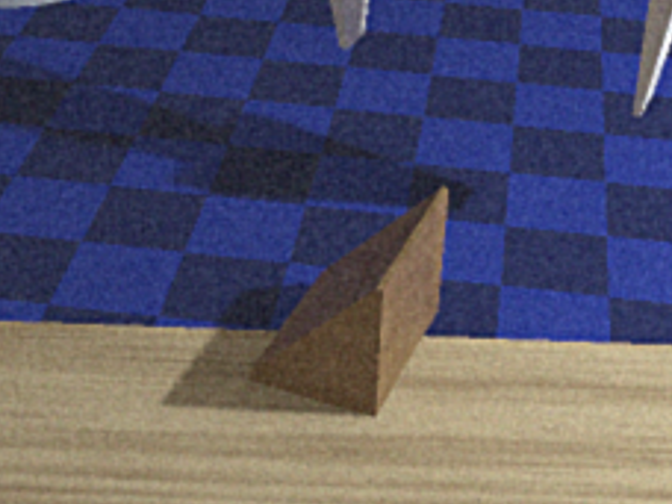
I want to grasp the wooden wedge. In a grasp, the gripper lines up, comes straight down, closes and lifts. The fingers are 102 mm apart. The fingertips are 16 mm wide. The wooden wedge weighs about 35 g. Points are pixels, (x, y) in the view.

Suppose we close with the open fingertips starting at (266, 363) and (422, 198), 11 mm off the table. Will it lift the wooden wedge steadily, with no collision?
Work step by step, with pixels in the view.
Way in: clear.
The fingers overlap it by 16 mm from their tips.
Width at the pads: 55 mm
Once gripped, the pads press on it about 5° from head-on.
Weight: about 35 g
Center of mass: (366, 308), 14 mm horizontally from the middle of where it's gripped
The pads can hold that.
Answer: Yes.
